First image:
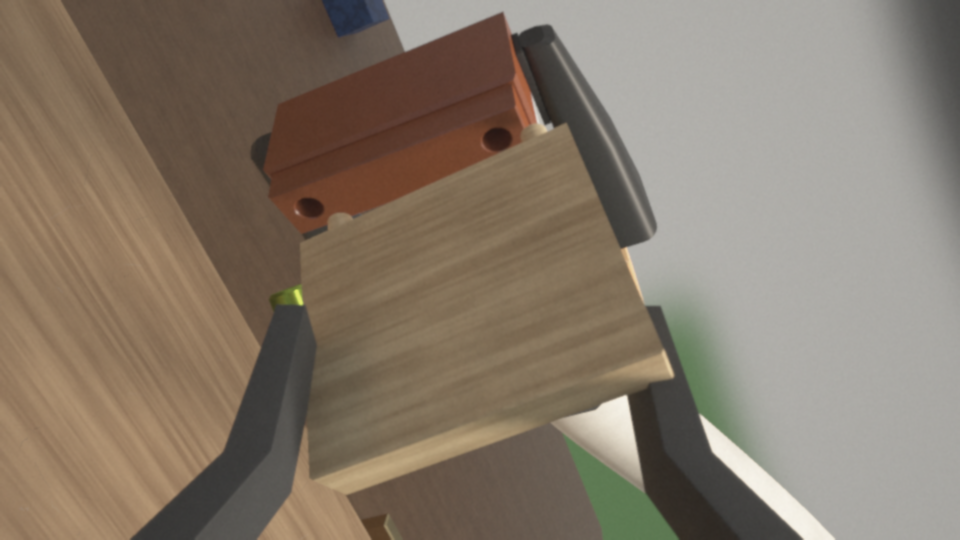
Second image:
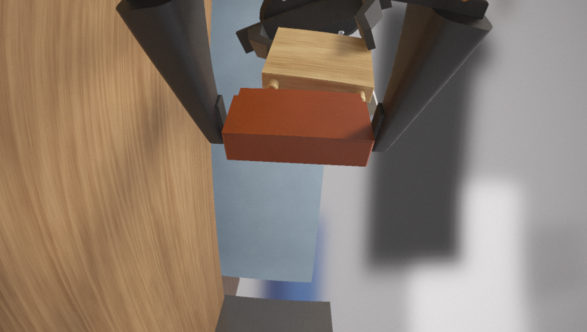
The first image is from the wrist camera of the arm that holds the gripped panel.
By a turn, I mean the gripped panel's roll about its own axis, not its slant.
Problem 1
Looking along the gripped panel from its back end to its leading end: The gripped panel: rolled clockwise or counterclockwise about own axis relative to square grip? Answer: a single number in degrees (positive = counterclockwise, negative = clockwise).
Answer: +23
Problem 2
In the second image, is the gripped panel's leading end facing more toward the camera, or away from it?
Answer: toward
